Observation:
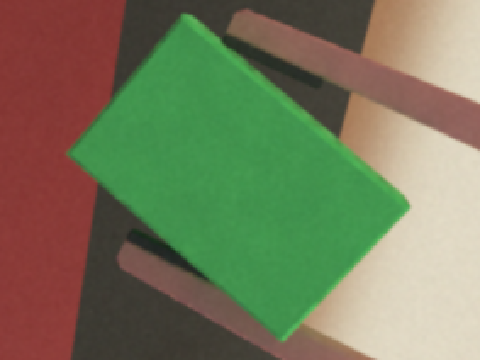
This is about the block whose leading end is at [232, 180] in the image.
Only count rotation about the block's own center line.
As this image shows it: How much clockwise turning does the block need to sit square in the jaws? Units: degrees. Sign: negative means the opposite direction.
-15.0

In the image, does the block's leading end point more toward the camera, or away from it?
toward
